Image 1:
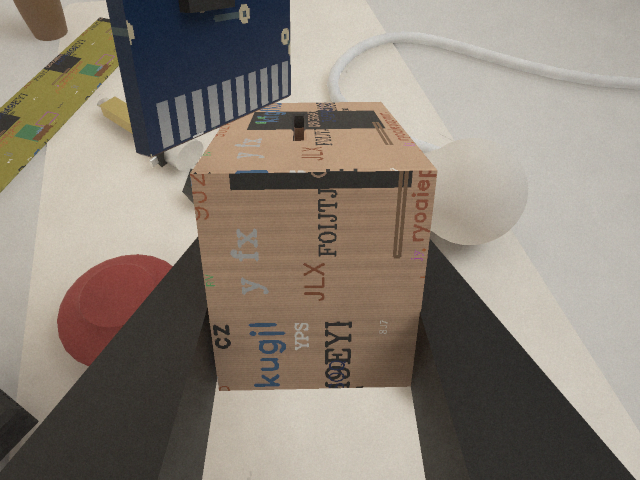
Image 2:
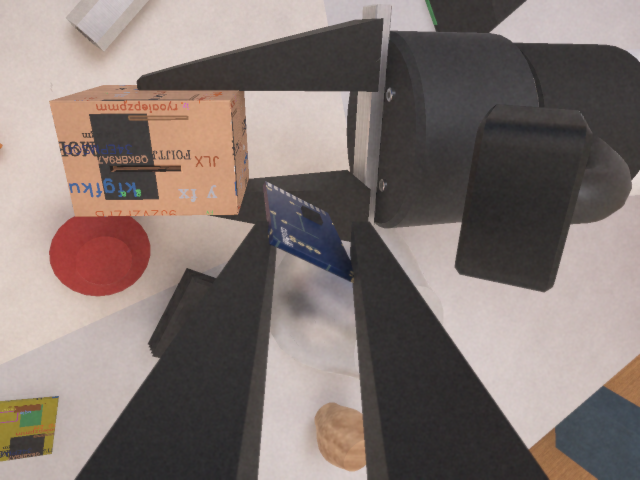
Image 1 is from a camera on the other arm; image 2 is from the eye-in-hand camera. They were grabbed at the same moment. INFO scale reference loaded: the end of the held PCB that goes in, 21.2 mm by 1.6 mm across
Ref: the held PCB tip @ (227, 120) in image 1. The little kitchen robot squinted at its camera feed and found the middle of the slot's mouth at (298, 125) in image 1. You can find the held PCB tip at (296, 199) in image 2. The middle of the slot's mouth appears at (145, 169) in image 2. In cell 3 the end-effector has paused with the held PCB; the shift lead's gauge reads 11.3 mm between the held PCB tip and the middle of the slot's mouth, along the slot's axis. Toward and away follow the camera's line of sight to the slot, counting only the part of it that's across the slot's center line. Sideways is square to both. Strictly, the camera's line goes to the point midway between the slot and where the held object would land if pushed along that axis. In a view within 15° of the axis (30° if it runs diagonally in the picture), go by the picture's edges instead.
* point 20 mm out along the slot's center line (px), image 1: (296, 13)
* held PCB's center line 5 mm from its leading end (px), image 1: (222, 66)
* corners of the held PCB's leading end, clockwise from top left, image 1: (136, 154), (279, 94), (291, 96), (151, 158)
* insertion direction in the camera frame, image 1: [0.01, 0.89, 0.45]
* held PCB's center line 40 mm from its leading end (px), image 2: (314, 257)
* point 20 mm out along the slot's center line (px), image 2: (123, 189)
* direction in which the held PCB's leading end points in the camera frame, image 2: [-0.13, -0.39, 0.91]
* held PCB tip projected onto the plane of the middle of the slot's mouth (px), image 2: (295, 187)
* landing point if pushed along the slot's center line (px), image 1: (236, 226)
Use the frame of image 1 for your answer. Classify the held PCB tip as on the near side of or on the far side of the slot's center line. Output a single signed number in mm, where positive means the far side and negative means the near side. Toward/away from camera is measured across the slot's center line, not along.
-45.9
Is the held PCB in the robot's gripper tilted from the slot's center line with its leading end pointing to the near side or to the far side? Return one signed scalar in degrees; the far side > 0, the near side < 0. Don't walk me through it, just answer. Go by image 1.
5
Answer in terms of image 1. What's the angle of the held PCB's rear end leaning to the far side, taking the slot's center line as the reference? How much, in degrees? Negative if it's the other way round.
-5
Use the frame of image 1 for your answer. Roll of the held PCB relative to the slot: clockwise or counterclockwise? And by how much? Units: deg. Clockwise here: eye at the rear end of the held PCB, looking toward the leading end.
clockwise, 30°
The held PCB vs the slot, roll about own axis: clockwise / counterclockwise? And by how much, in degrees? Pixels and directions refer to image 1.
clockwise, 30°
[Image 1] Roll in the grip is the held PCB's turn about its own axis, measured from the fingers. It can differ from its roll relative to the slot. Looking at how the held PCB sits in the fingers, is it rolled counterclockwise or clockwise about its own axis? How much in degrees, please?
clockwise, 30°
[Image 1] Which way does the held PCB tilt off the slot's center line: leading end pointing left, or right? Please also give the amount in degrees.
left, 1°
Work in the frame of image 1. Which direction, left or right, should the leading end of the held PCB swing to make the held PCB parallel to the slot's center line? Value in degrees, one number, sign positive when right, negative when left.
1
